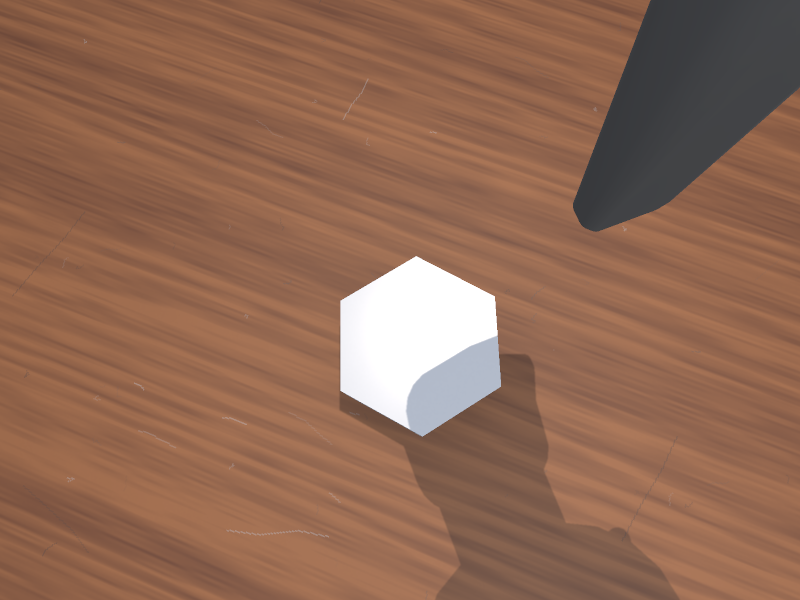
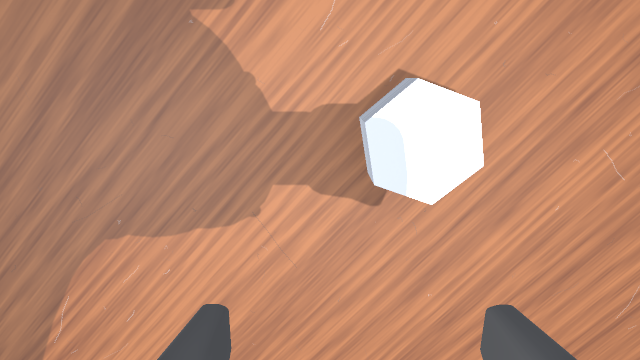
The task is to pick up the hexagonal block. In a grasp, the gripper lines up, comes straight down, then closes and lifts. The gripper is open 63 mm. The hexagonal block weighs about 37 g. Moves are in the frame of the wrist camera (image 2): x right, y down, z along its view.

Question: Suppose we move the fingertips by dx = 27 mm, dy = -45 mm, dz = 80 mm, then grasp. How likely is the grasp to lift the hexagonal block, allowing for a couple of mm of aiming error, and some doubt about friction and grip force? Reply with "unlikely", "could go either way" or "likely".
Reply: could go either way

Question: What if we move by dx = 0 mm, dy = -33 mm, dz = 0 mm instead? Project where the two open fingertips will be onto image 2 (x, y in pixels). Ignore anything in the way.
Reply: (230, 196) and (482, 197)

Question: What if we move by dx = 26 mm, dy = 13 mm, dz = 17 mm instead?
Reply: (333, 350) and (546, 350)
